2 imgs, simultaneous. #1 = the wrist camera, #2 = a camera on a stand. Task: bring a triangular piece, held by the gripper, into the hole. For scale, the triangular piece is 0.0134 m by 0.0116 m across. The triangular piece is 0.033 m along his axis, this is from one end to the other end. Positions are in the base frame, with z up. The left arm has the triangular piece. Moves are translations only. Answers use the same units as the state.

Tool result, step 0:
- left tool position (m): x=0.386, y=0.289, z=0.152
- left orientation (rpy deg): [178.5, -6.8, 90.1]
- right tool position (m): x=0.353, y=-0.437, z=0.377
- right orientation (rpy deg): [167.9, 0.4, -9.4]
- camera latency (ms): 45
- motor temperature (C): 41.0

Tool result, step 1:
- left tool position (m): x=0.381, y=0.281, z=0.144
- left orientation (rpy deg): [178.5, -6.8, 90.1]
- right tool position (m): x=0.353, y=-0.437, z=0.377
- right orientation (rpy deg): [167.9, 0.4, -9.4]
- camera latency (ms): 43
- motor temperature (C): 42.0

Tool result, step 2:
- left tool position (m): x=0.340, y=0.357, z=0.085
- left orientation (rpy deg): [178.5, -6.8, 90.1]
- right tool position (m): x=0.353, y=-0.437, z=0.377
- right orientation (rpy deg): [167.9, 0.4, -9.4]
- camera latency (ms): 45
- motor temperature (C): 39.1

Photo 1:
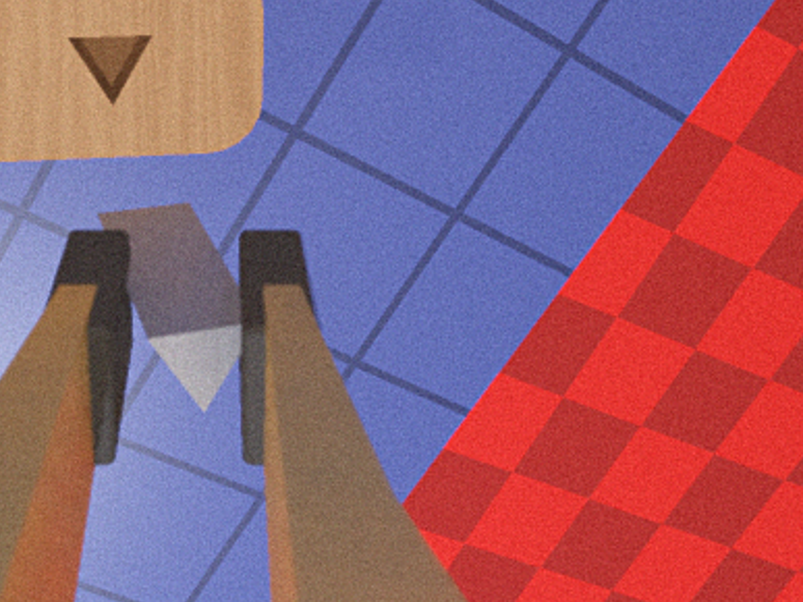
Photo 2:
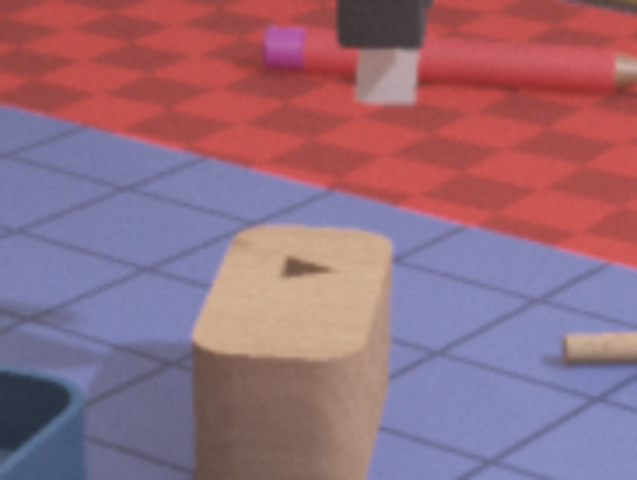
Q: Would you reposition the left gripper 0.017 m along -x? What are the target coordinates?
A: x=0.323, y=0.357, z=0.085

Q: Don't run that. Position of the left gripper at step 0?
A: x=0.386, y=0.289, z=0.152

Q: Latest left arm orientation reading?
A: [178.5, -6.8, 90.1]

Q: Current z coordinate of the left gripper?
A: 0.085
